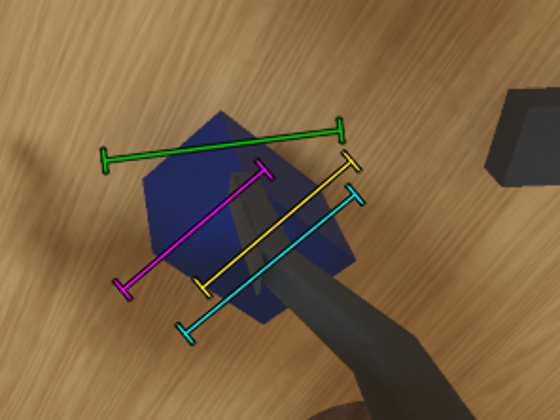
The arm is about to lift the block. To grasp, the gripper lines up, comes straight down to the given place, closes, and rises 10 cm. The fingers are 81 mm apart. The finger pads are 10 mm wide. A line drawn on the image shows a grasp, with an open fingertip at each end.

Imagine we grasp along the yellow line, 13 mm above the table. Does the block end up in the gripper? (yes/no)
yes
